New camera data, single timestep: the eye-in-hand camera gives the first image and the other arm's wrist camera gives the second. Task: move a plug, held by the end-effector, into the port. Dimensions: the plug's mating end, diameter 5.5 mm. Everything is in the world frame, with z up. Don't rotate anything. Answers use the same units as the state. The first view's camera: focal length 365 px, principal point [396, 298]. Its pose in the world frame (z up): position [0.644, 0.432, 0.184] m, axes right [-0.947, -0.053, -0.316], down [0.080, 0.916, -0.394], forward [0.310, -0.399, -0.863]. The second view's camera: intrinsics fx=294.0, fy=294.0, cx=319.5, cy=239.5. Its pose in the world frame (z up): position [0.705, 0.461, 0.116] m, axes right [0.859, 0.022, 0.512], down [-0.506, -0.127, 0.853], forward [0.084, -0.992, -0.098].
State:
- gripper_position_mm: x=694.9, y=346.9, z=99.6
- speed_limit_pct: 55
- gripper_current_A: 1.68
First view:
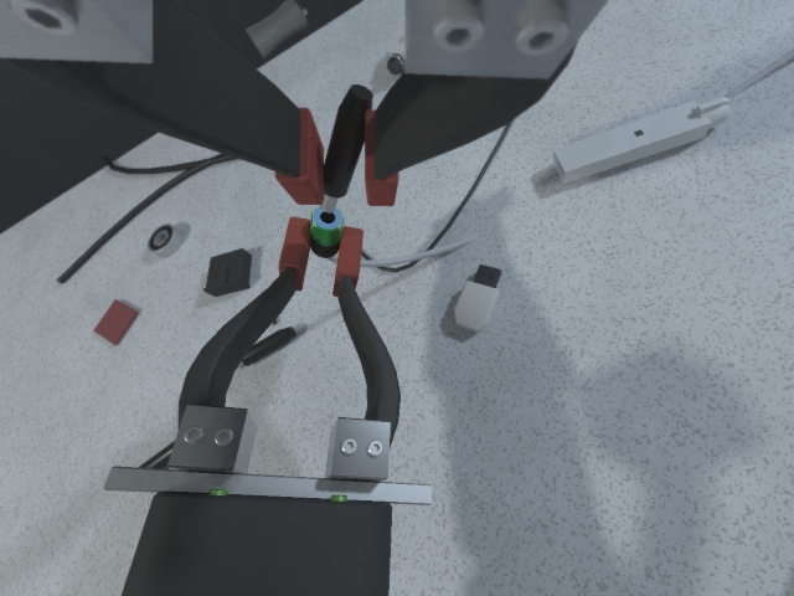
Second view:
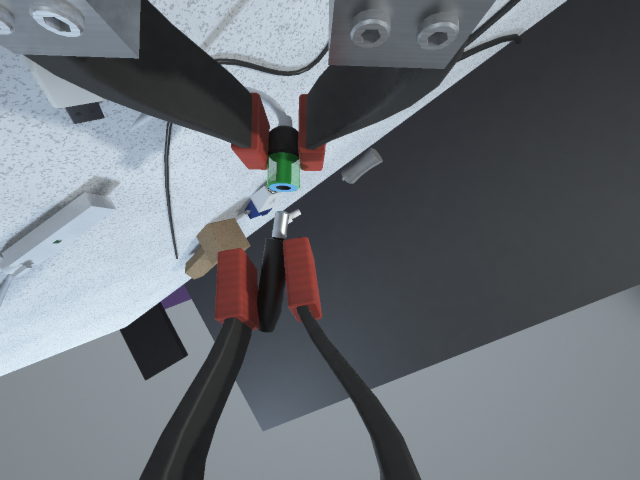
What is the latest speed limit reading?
55%
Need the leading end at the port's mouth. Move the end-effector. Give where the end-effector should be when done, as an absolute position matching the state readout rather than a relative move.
x=700.2, y=343.2, z=90.3
